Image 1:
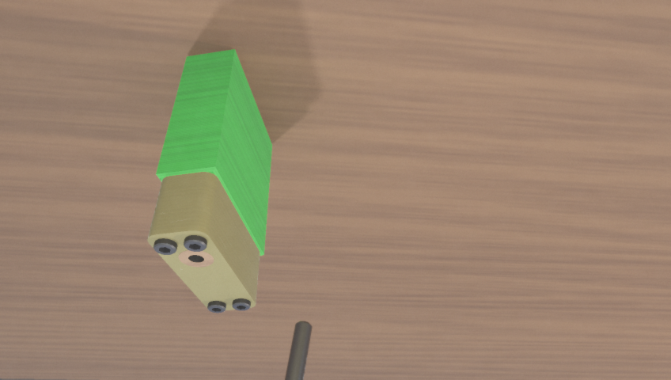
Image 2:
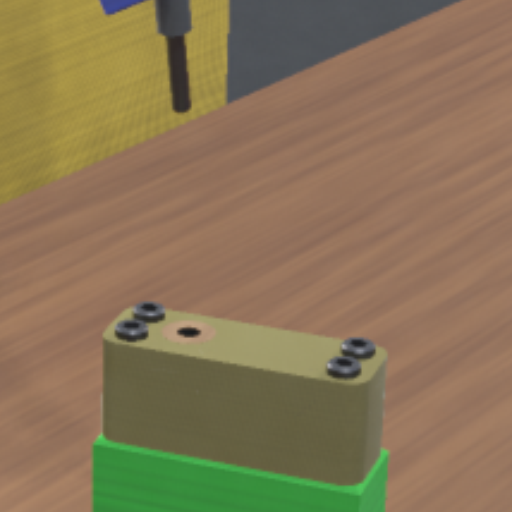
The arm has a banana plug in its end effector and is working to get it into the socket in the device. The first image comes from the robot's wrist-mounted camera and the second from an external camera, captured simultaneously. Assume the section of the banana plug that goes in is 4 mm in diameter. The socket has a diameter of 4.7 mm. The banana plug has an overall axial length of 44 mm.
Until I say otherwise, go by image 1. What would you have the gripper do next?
Swing the banana plug's tail end 9 deg right, pivoting on its tip. Move the banana plug 29.8 mm left and 28.4 mm away from the camera. Then push it straight in.
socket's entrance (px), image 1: (196, 258)
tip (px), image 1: (304, 323)
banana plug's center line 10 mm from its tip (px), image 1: (296, 366)
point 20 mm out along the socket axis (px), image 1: (185, 320)
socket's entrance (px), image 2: (188, 332)
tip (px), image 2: (181, 110)
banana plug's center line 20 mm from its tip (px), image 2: (173, 19)
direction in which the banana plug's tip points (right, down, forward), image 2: [0.09, 0.83, 0.55]
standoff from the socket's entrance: 30.6 mm
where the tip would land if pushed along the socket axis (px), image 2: (178, 249)
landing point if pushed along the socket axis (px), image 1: (306, 215)
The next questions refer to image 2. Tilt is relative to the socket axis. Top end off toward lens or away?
toward
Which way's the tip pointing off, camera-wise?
Away from the camera.
